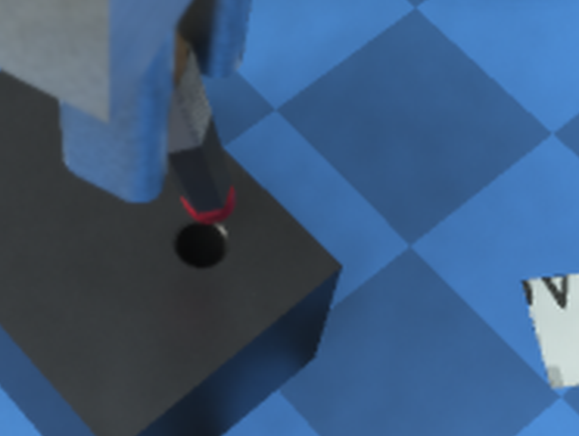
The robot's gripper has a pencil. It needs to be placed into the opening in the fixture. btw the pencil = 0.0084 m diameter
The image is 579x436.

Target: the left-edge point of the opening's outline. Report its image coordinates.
(176, 241)

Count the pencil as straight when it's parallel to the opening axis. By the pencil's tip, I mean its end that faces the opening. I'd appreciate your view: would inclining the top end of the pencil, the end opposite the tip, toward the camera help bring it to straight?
No

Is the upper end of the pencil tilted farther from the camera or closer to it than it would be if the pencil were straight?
closer

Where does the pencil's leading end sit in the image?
(210, 199)

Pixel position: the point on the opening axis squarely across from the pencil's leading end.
(205, 196)

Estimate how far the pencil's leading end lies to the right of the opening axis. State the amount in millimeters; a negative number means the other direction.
0.9

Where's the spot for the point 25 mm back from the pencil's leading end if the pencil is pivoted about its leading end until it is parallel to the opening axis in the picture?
(217, 124)

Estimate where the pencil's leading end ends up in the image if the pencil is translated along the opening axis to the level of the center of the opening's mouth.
(206, 246)

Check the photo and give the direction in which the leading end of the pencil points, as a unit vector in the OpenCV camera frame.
[0.13, 0.15, 0.98]

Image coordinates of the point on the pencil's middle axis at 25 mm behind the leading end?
(200, 175)

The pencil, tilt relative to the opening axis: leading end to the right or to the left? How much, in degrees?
4° right

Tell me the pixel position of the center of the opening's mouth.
(201, 243)
